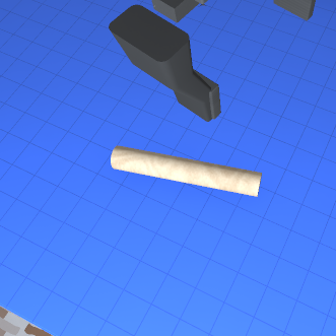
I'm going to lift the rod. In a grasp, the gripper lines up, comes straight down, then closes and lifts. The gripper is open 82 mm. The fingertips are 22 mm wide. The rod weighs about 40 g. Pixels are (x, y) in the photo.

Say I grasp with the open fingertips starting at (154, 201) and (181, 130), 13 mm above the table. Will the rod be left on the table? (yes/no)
no
